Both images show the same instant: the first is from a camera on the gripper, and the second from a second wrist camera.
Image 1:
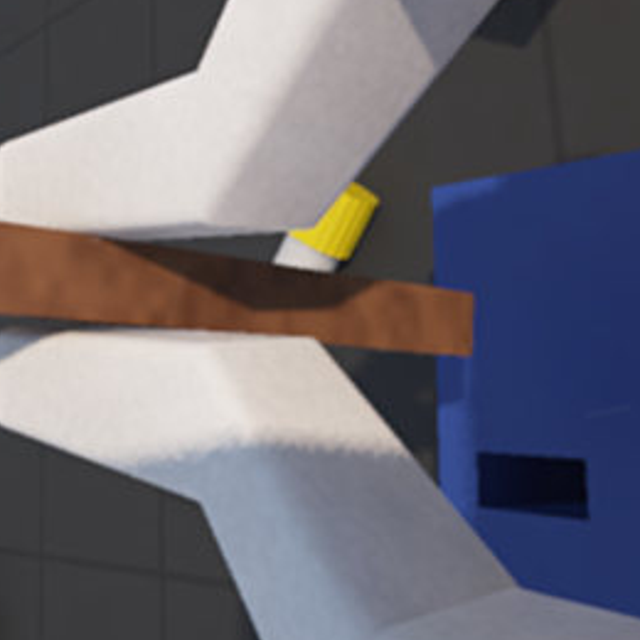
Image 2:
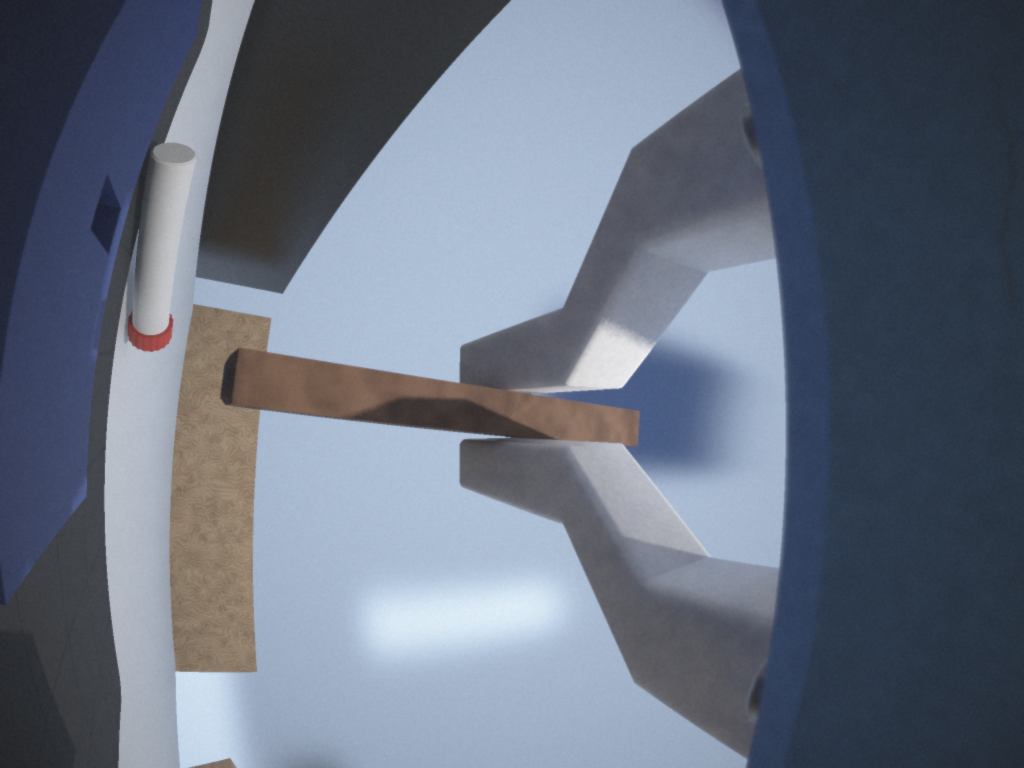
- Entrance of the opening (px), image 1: [529, 484]
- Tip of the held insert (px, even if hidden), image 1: [422, 323]
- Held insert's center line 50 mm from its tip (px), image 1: [51, 278]
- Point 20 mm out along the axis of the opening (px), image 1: [427, 487]
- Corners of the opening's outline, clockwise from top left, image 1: [476, 451], [586, 458], [589, 521], [478, 507]
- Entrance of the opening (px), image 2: [107, 217]
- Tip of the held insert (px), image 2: [224, 378]
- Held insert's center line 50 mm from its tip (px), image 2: [528, 418]
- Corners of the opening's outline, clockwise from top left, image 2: [107, 173], [121, 208], [108, 255], [90, 229]
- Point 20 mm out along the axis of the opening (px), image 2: [242, 244]
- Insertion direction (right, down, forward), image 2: [-0.81, -0.14, -0.57]
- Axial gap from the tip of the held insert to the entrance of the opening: 20.8 mm
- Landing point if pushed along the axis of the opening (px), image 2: [77, 355]
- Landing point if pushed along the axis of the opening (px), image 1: [527, 336]

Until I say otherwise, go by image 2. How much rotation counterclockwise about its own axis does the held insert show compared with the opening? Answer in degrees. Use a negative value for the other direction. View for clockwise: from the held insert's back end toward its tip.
-4

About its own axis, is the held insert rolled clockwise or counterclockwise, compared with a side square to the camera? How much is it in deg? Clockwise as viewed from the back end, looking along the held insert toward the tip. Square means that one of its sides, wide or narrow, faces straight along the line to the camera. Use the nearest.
Clockwise, 4°

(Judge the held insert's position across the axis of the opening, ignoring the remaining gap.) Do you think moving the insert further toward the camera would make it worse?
Yes

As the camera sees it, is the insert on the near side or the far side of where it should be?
the near side

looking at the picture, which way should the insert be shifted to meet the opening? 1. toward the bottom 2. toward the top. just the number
2

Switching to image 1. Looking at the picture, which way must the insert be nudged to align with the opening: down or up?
Down

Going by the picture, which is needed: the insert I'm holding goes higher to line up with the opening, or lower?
lower
